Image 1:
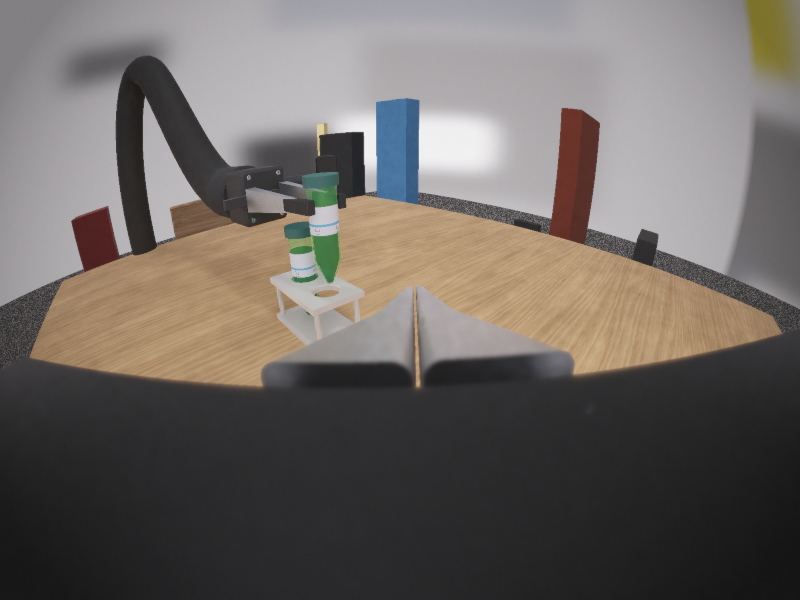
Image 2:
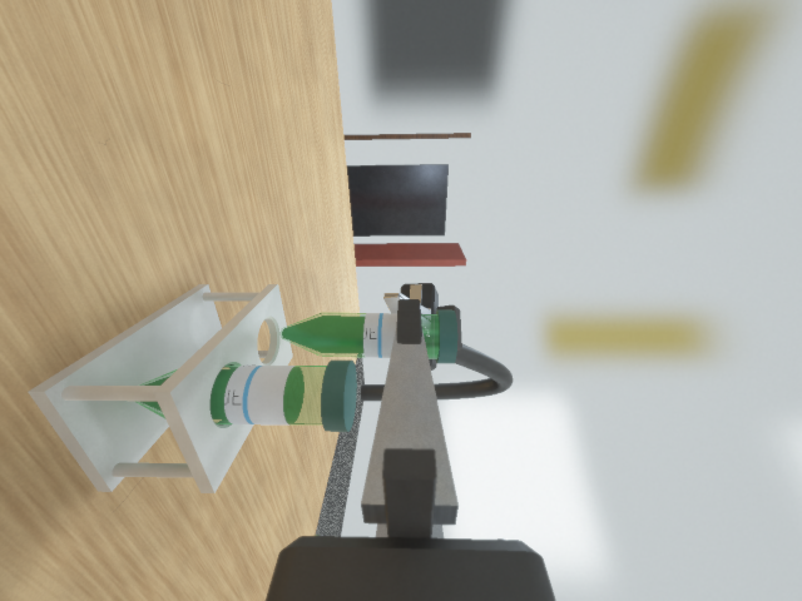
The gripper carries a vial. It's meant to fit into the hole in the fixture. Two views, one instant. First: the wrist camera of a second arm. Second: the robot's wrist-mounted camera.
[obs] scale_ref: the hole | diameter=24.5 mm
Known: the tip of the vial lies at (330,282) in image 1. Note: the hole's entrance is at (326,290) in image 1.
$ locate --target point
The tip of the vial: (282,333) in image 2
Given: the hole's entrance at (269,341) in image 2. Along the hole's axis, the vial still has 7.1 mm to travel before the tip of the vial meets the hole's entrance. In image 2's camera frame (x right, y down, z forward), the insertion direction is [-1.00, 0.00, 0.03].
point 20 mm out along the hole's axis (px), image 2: (306,341)
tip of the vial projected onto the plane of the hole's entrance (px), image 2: (269,333)
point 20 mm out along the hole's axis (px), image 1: (324,269)
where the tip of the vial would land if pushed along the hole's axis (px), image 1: (331,289)
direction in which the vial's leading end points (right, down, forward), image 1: [0.01, 0.88, 0.48]

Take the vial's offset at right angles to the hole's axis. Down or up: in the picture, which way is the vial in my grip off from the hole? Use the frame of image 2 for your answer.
up

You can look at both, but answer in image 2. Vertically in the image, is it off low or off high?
High
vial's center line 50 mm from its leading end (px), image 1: (324,226)

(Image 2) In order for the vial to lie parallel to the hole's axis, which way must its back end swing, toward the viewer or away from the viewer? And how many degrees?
toward, 1°
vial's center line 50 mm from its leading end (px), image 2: (374,335)

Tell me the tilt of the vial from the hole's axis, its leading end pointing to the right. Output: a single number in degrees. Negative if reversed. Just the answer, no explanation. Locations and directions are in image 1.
1

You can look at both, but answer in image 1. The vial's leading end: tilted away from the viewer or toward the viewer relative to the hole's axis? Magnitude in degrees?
away, 1°
